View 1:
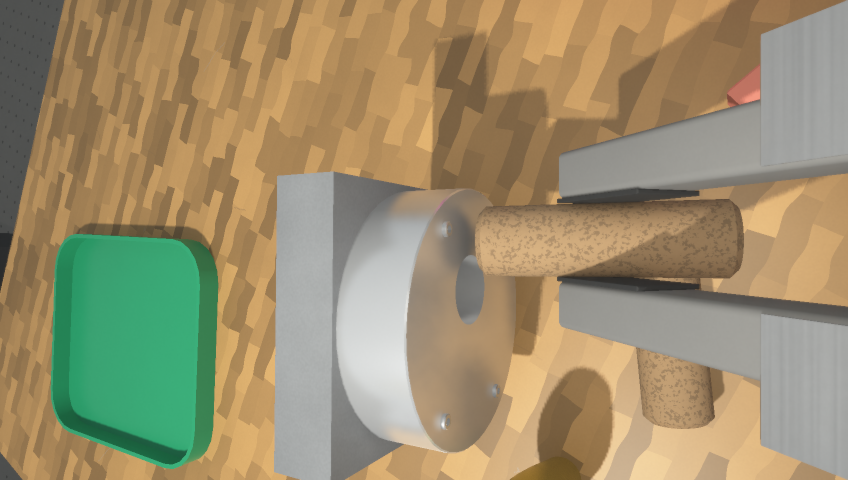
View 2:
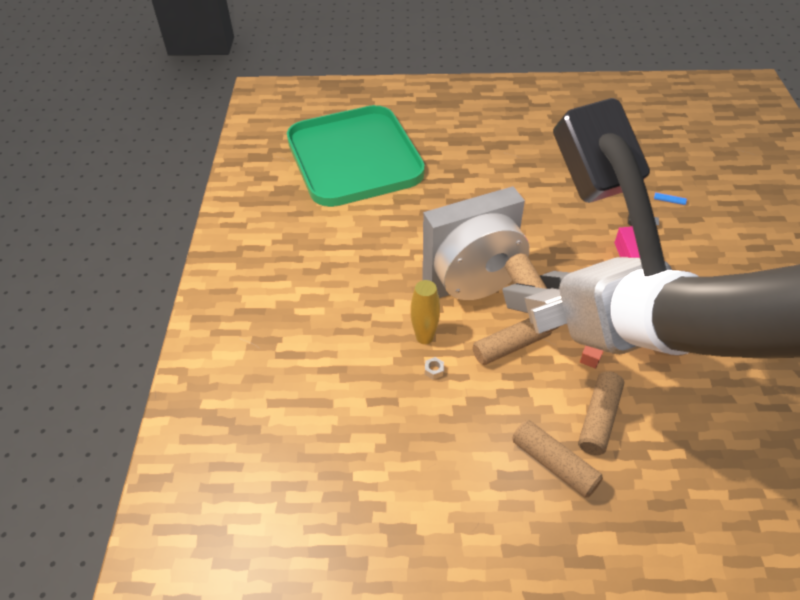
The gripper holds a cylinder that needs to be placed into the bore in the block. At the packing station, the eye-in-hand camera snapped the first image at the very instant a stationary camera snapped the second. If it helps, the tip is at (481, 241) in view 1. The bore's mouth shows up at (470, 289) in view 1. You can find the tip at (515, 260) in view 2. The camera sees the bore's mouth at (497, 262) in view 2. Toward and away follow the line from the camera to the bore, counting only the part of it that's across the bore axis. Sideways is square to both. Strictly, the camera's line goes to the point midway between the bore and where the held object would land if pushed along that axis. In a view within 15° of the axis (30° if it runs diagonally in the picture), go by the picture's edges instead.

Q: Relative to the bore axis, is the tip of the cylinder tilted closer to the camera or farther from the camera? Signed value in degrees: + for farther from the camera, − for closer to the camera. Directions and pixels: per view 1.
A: -11
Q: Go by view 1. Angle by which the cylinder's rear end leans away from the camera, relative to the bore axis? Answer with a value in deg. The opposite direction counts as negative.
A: 11
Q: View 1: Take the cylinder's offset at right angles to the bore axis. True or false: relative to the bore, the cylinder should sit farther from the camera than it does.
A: True
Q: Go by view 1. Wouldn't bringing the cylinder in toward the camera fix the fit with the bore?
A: No
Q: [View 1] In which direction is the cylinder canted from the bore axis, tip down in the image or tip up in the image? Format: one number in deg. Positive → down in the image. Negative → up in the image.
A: 1
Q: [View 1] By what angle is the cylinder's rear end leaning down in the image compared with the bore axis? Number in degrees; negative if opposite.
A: -1
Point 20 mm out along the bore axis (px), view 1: (530, 292)
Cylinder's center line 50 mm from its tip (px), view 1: (649, 239)
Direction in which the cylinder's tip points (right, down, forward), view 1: [-0.95, 0.01, 0.32]
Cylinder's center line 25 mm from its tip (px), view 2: (528, 282)
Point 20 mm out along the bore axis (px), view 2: (507, 277)
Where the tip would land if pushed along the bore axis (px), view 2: (512, 257)
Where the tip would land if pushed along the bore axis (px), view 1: (469, 241)
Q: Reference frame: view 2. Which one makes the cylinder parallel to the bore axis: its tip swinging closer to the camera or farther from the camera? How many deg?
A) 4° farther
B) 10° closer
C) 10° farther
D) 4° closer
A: C
